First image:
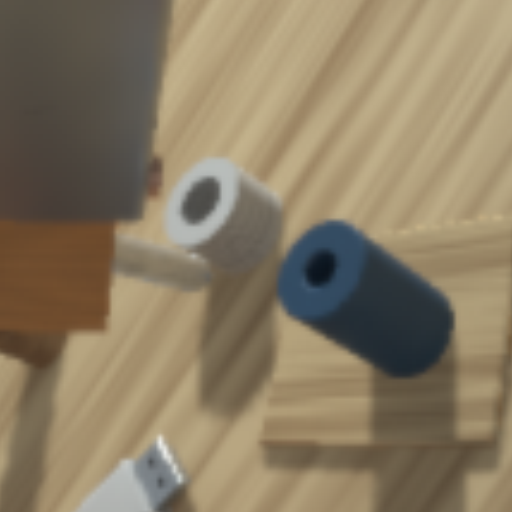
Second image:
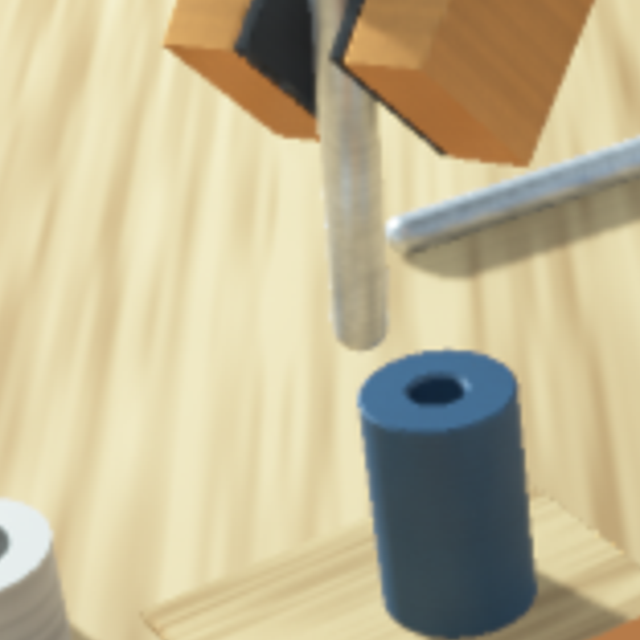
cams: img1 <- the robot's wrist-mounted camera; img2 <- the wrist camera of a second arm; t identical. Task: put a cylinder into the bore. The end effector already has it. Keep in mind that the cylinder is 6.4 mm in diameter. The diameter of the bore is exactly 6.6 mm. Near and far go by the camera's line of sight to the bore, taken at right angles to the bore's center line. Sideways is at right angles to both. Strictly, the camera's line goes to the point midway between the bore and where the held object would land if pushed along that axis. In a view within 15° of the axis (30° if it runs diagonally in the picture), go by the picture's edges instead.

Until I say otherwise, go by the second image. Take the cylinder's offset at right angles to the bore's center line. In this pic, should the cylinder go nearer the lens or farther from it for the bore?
Farther
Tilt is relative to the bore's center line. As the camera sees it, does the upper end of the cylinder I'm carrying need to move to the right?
No
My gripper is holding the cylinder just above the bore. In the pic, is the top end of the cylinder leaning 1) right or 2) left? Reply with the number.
1
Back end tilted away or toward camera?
toward
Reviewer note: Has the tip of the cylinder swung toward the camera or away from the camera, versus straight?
The tip has swung 12° away from the camera.
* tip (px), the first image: (206, 277)
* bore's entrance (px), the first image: (318, 269)
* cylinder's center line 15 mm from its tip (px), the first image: (137, 259)
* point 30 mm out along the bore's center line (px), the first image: (201, 191)
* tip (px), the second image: (361, 344)
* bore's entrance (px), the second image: (437, 388)
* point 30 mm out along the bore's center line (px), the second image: (411, 162)
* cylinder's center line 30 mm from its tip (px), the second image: (349, 130)
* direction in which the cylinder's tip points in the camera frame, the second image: [0.09, 0.74, 0.66]
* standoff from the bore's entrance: 13.8 mm
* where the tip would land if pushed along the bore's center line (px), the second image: (374, 447)
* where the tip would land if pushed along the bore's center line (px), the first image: (258, 308)
